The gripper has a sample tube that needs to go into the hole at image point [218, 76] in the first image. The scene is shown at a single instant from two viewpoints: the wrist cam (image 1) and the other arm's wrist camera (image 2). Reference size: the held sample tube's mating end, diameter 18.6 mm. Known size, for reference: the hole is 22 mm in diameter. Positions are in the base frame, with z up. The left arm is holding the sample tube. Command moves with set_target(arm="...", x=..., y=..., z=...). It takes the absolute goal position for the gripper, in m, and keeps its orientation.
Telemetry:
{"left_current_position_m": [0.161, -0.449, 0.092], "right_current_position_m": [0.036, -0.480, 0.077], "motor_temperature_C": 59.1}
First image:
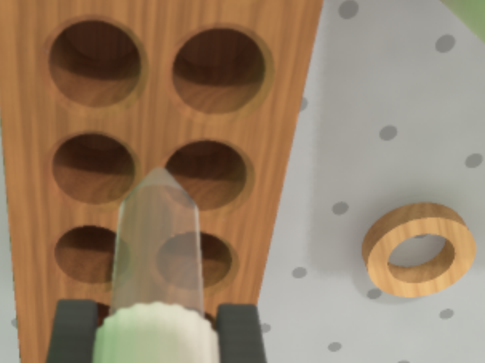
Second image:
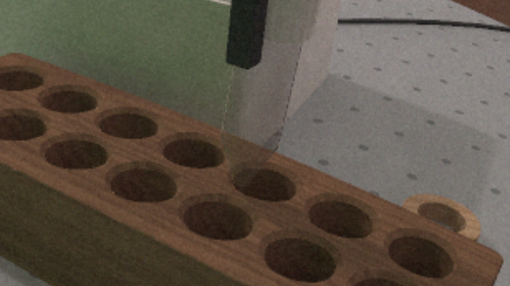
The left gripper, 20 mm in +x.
set_target(arm="left", x=0.181, y=-0.449, z=0.092)

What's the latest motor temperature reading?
59.1 C
